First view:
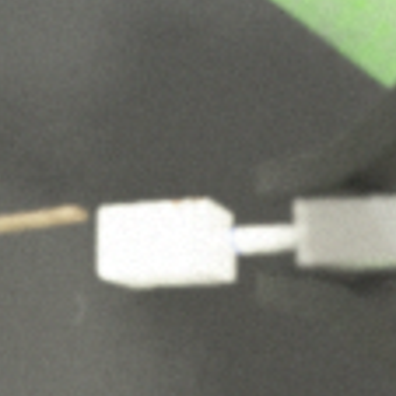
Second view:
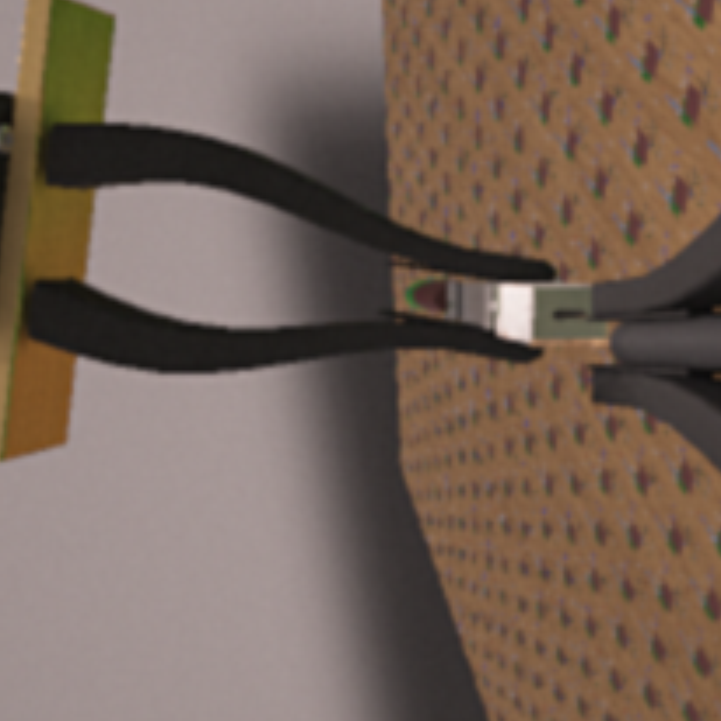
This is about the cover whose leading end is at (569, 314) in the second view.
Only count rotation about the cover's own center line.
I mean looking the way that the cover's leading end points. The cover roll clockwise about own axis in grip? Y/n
yes
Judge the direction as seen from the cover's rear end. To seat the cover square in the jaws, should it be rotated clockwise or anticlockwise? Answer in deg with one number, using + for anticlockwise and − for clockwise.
8
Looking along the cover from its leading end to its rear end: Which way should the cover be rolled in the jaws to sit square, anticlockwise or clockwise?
clockwise
